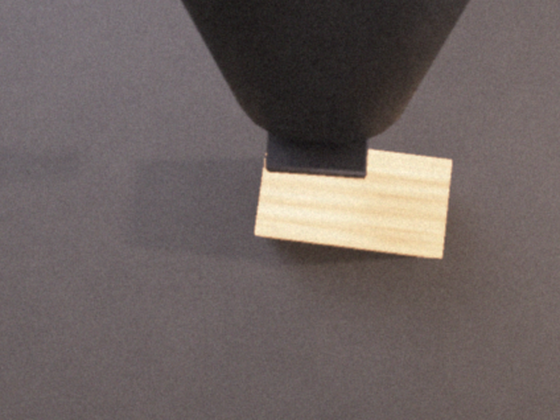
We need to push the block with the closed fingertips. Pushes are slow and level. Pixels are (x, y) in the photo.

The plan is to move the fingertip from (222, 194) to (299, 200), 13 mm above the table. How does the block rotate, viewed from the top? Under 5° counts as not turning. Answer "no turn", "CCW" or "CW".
no turn
